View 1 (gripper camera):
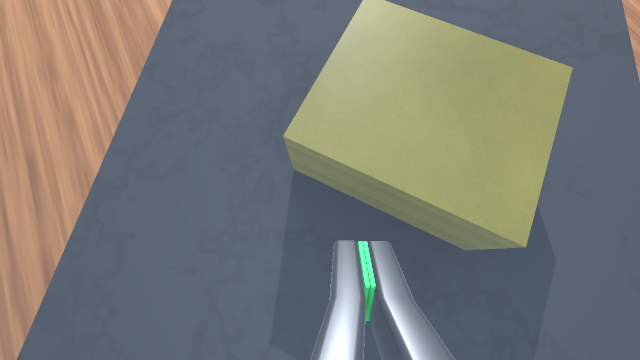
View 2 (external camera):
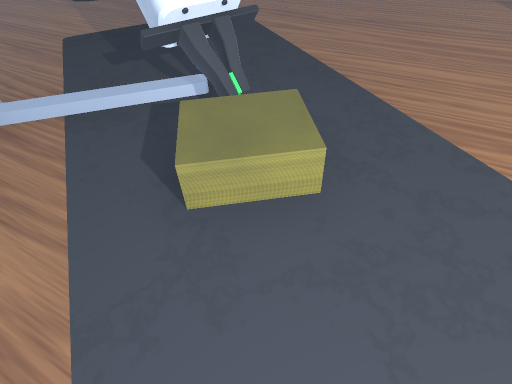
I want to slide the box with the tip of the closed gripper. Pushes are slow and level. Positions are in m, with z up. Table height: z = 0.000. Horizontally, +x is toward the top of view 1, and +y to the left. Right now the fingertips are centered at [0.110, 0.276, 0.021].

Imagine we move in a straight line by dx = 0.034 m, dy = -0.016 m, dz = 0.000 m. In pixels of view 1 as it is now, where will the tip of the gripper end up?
[395, 171]

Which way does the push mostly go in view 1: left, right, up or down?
up

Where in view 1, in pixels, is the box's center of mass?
[416, 124]

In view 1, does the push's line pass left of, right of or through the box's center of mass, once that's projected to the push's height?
Through it

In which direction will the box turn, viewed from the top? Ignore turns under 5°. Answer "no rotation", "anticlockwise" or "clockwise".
no rotation
